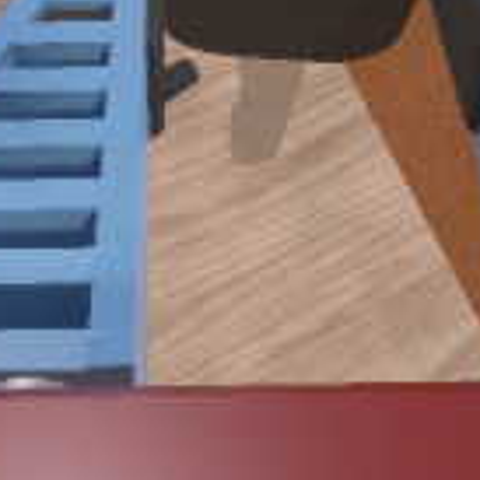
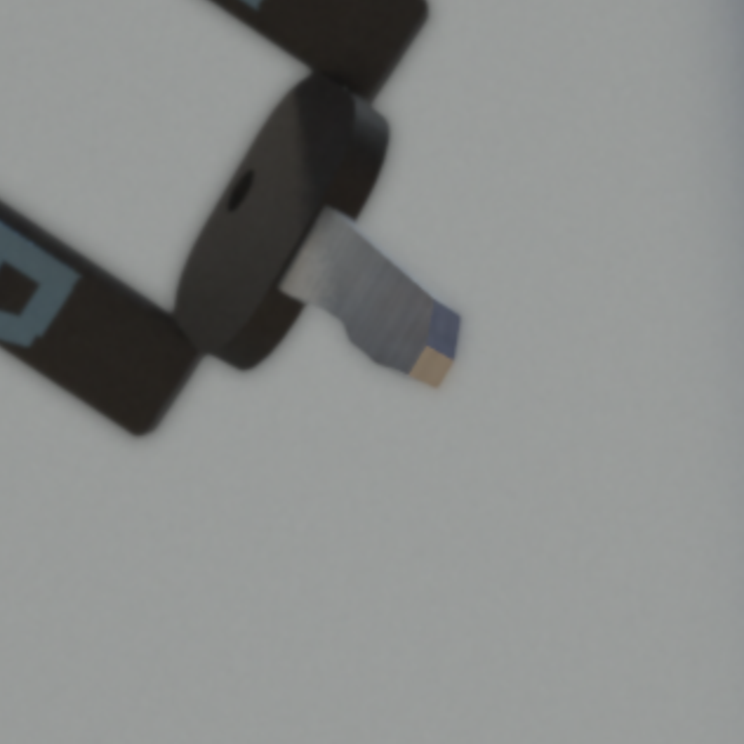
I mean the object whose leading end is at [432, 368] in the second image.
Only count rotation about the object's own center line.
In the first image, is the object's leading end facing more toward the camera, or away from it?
away

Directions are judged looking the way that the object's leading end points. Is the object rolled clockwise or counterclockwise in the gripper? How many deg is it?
clockwise, 4 degrees

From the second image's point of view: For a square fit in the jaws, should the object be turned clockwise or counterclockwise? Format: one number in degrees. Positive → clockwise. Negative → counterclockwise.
4

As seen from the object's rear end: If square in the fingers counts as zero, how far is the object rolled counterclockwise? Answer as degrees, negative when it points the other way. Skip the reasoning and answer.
-4
